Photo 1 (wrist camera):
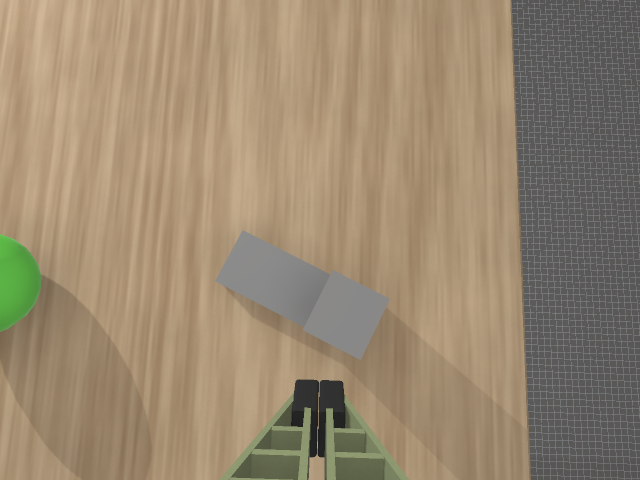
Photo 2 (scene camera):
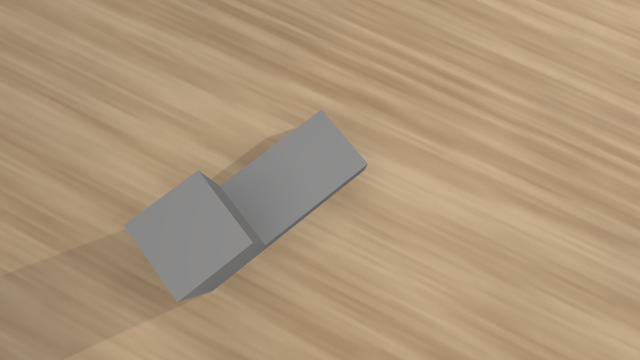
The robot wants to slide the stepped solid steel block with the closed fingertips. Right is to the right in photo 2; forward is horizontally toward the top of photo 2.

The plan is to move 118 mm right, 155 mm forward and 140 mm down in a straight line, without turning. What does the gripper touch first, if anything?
The ball
